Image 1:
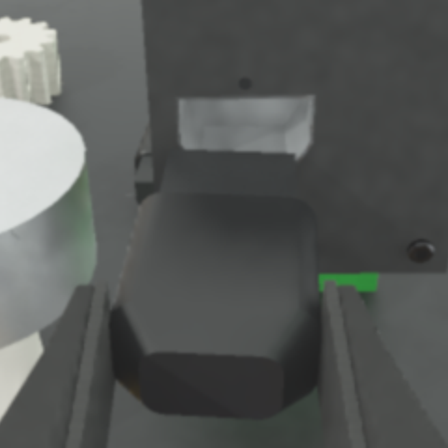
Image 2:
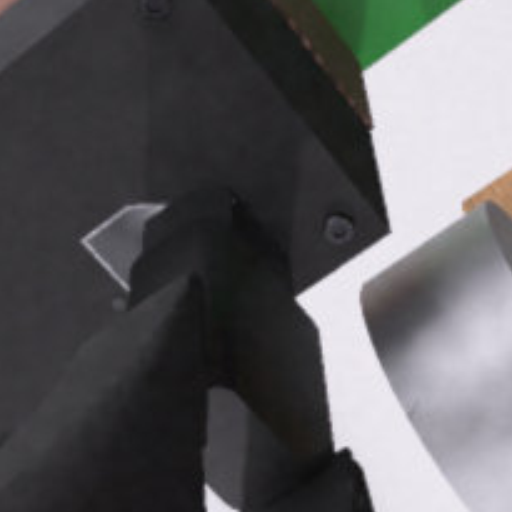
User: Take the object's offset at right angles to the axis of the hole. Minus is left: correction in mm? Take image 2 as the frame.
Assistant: -8 mm
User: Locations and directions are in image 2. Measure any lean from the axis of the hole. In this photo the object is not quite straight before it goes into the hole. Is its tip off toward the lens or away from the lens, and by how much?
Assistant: Toward the lens, 3°
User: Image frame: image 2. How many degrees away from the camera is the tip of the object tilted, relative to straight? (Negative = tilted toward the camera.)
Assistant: -3°
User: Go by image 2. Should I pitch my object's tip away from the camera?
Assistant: Yes.
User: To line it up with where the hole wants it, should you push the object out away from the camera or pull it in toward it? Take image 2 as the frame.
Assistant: Push out
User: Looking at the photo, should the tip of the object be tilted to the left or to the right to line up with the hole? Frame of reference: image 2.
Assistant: To the right.
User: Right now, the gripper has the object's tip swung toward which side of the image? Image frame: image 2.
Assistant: Left
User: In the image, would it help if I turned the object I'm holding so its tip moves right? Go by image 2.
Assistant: Yes
